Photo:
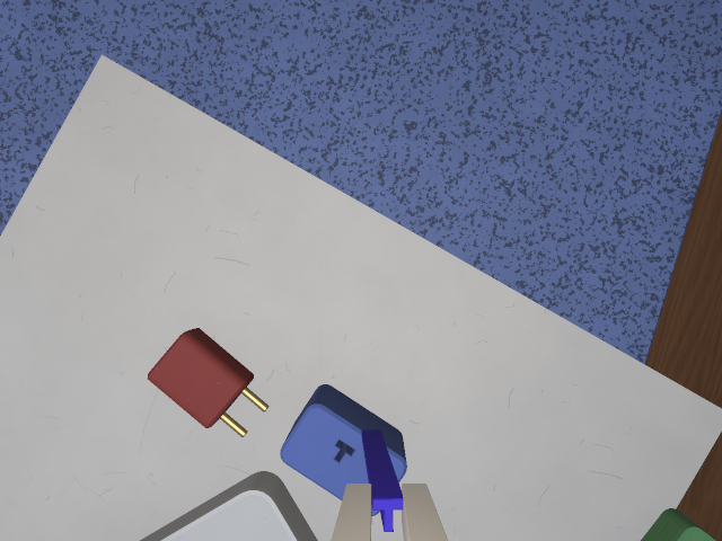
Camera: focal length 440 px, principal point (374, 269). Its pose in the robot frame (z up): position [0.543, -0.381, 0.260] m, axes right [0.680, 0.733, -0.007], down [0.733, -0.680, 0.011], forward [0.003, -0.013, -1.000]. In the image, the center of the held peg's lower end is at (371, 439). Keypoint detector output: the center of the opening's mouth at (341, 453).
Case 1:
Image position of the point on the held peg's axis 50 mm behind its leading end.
(378, 473)
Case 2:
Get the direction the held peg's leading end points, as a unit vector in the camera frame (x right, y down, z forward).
[-0.07, 0.12, 0.99]
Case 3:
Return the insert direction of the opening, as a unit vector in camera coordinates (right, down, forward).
[0.01, -0.01, 1.00]
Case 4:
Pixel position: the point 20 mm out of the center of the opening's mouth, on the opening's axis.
(338, 471)
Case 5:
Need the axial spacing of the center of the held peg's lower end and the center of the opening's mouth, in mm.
3.4 mm
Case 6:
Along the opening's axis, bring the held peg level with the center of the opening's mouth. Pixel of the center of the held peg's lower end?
(371, 436)
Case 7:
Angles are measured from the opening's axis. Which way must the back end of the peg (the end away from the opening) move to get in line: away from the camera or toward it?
Away from the camera
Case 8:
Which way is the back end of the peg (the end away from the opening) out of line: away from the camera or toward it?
Toward it
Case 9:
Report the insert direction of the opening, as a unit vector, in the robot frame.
[0.00, 0.00, -1.00]
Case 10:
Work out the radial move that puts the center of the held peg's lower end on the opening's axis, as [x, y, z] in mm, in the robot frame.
[-3.9, -16.5, 0.0]
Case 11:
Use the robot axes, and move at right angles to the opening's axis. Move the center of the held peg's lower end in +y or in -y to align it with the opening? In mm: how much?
-y, 16.5 mm
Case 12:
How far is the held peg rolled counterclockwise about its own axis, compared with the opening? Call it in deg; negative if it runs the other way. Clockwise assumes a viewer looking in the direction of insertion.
33.2
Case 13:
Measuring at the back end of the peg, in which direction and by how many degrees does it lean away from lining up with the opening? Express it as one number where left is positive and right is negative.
-3.4°
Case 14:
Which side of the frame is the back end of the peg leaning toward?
Right
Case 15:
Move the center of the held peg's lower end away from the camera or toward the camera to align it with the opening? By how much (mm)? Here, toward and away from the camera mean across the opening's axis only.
Away, 10.0 mm
